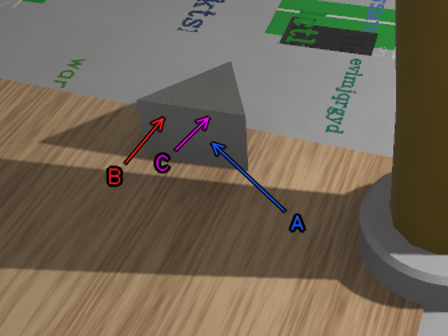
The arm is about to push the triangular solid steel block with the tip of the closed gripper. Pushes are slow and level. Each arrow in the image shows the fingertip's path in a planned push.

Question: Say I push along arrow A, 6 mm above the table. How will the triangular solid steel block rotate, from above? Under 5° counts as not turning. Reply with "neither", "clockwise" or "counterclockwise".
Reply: counterclockwise
